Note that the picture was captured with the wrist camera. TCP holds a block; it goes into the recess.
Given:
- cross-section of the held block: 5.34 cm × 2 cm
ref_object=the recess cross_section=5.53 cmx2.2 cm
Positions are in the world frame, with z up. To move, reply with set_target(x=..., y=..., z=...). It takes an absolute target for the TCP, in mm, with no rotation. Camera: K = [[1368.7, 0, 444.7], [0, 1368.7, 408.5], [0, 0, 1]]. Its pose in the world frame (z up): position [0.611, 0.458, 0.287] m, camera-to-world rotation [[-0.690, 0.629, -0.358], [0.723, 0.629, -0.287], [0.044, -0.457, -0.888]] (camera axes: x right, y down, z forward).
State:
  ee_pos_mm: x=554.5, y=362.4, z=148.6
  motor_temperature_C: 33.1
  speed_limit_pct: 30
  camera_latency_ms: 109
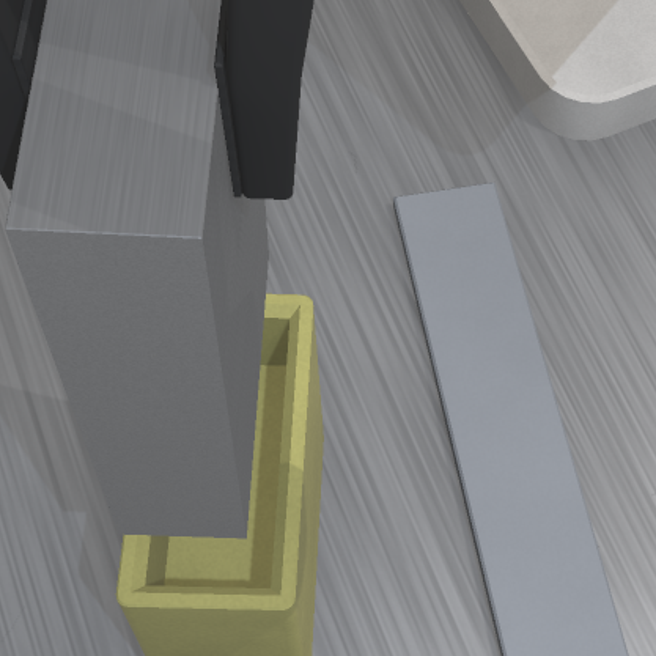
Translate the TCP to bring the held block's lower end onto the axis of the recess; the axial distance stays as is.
set_target(x=552.3, y=361.7, z=148.6)
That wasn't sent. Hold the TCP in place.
set_target(x=554.5, y=362.4, z=148.6)
